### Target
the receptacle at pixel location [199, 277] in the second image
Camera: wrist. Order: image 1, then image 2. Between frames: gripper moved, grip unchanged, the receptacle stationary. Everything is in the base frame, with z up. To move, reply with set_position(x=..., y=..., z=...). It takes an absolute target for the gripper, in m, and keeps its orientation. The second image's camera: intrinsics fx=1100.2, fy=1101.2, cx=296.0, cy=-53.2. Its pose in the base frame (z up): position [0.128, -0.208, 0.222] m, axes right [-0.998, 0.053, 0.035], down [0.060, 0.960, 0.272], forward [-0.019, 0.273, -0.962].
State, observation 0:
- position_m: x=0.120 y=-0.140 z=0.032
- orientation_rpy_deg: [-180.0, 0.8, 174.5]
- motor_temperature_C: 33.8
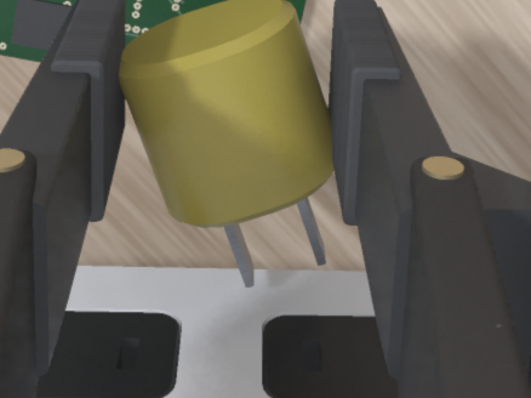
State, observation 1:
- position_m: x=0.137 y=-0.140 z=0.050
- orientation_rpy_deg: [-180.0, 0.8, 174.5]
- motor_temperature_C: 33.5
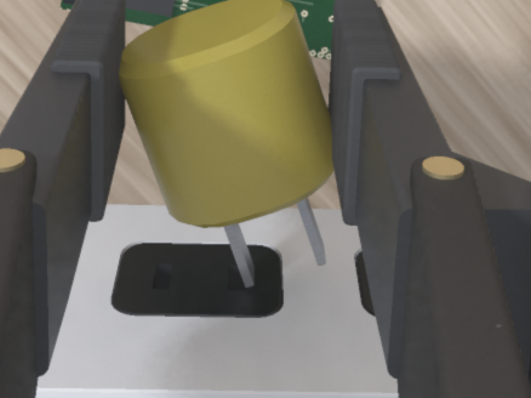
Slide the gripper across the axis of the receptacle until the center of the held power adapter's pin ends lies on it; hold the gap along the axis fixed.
set_position(x=0.152, y=-0.141, z=0.049)
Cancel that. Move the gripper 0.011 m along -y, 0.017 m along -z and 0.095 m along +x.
set_position(x=0.232, y=-0.151, z=0.033)
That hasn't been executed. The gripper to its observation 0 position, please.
set_position(x=0.120, y=-0.140, z=0.032)
